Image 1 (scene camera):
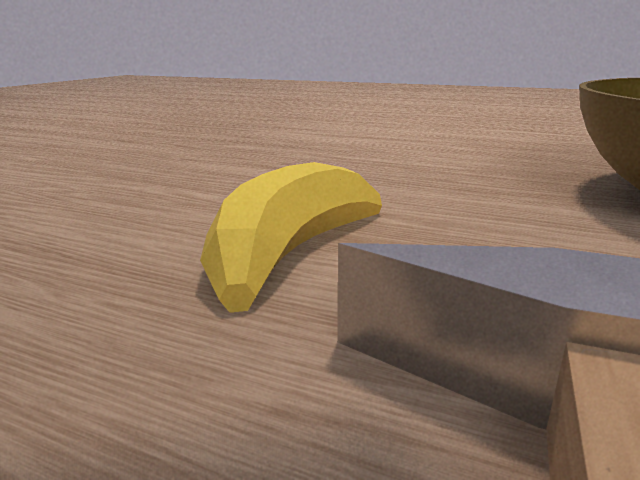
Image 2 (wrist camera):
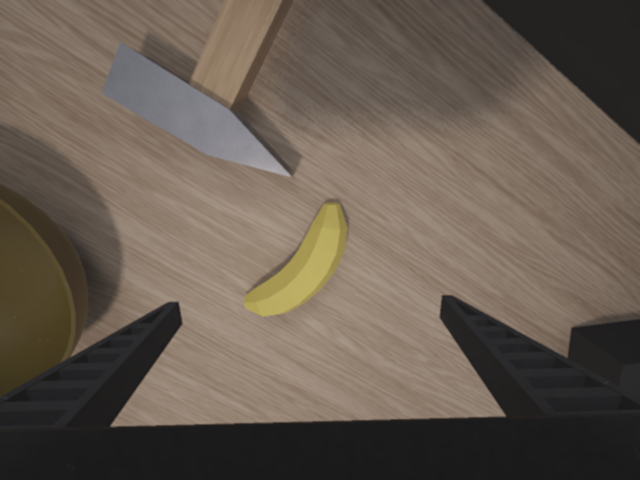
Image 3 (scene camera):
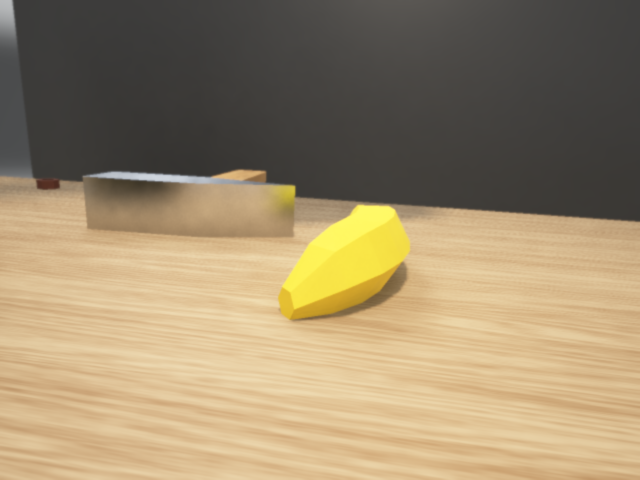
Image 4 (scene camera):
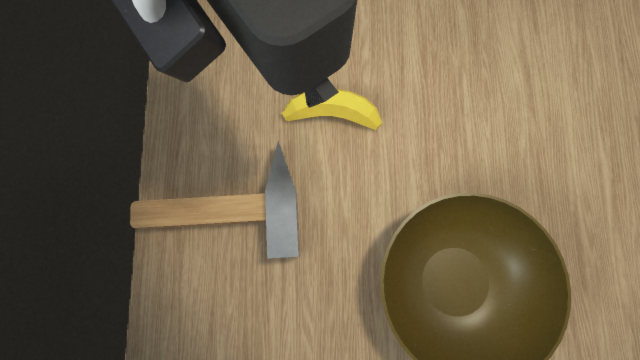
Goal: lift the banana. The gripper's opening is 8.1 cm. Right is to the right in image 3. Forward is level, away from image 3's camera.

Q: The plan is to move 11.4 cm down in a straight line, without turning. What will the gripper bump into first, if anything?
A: Nothing
